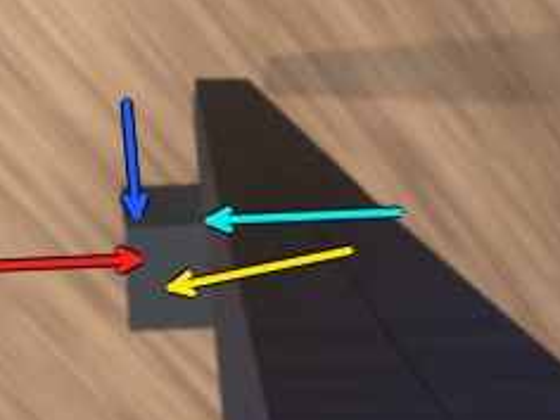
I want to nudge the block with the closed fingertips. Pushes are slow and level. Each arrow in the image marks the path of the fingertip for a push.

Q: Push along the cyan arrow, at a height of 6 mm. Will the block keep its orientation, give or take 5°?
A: No.
